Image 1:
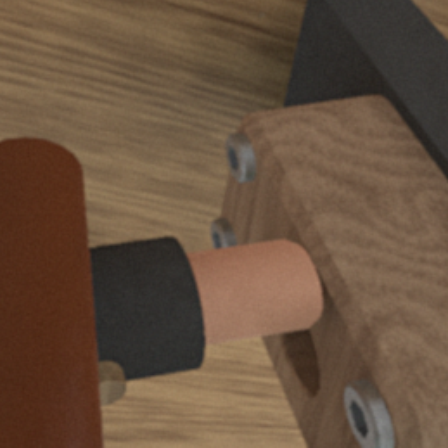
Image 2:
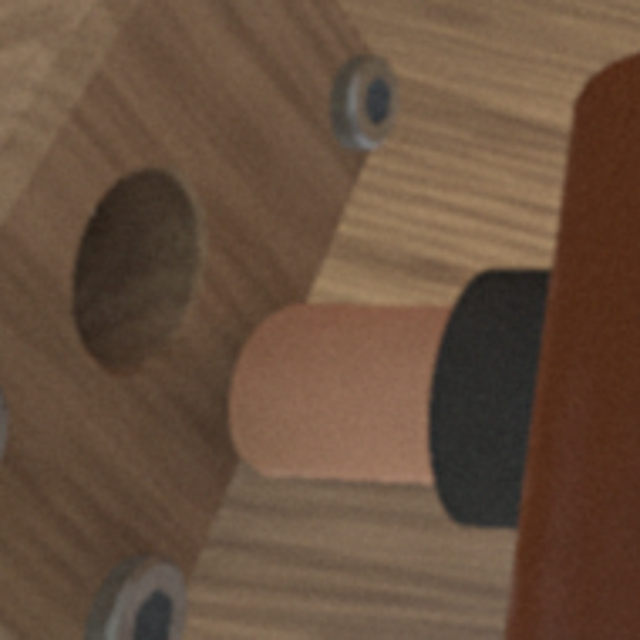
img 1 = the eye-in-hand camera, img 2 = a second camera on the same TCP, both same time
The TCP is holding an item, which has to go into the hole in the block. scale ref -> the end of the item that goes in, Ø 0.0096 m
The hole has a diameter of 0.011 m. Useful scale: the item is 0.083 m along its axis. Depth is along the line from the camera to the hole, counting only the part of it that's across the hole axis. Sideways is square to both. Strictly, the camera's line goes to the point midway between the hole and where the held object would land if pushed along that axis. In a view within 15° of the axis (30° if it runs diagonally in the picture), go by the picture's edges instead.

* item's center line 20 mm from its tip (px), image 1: (149, 305)
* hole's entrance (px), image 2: (143, 266)
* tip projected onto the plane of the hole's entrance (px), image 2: (250, 387)
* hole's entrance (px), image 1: (296, 344)
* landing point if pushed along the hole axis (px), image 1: (315, 279)
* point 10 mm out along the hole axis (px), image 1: (225, 358)

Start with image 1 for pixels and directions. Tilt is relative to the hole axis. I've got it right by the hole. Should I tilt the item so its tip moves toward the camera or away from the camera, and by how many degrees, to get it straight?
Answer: Tip toward the camera, 2°

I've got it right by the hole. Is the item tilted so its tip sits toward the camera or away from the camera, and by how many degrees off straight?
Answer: Tip away from the camera, 2°

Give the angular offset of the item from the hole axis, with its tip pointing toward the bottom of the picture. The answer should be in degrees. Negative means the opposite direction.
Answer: 1
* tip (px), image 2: (269, 387)
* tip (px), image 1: (304, 281)
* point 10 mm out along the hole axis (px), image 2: (278, 260)
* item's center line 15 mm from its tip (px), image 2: (472, 392)

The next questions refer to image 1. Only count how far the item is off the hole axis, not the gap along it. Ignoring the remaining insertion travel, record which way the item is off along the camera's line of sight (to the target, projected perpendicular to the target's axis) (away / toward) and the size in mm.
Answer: Toward, 12.3 mm

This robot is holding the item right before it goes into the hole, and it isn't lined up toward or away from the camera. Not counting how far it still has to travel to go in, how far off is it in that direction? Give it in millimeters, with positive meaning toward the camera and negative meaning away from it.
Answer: +12.3 mm
